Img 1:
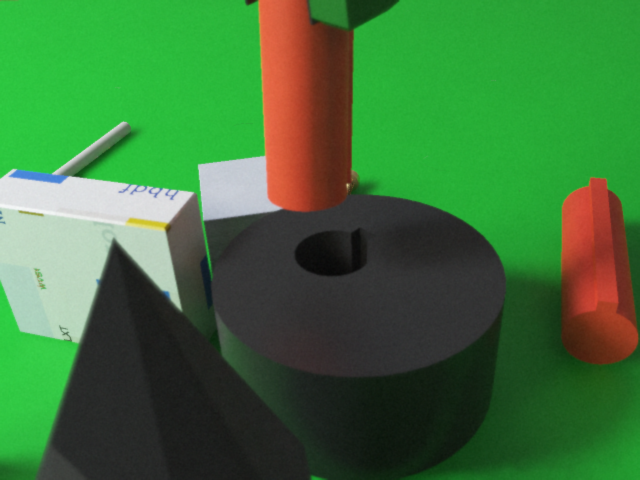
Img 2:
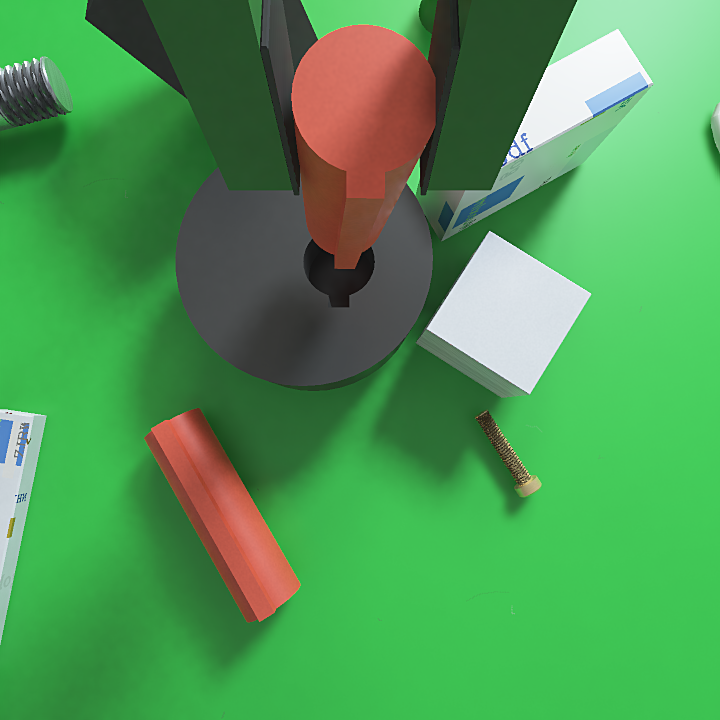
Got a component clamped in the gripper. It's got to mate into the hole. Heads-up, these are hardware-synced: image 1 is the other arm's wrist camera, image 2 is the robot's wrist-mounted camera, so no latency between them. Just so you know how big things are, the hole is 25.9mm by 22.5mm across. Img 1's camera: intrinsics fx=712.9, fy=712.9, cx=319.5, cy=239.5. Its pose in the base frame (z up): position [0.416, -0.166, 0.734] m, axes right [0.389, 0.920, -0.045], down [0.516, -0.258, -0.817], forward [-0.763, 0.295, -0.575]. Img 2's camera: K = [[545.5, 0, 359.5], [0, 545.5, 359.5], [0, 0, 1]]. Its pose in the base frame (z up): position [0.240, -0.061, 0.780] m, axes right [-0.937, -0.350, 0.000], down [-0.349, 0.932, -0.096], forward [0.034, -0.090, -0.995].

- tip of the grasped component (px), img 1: [307, 194]
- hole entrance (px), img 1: [333, 252]
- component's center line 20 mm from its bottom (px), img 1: [306, 122]
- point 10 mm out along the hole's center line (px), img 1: [331, 223]
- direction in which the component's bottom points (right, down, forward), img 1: [0.01, 0.89, 0.46]
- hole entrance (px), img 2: [339, 261]
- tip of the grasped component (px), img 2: [344, 217]
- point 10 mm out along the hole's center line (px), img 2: [337, 252]
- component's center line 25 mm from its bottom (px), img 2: [349, 191]
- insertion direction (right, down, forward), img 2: [0.00, 0.10, 1.00]
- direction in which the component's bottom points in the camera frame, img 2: [-0.07, -0.02, 1.00]
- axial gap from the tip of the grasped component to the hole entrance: 21.6 mm
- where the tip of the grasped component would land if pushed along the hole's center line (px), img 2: [346, 241]
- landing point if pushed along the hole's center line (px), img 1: [311, 258]

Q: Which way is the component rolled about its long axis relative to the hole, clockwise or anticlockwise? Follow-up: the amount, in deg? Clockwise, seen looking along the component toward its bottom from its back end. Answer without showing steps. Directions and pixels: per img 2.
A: 0°

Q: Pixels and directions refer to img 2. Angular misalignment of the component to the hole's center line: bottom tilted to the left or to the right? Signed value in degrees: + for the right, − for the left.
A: -3

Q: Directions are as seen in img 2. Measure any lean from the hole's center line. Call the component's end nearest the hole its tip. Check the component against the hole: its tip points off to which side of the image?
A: Left

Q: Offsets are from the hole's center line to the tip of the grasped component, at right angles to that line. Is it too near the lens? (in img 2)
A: No

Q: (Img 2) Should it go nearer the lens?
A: Yes

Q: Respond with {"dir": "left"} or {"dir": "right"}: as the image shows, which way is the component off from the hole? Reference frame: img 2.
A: {"dir": "right"}

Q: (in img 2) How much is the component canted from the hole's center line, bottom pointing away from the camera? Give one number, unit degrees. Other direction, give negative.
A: 7

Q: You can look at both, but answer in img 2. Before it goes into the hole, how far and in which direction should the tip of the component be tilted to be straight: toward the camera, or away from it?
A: 7° toward the camera

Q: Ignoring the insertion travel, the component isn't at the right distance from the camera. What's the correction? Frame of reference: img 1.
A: Move it farther from the camera.

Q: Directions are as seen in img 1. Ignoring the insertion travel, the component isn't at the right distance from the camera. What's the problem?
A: It's too close to the camera.
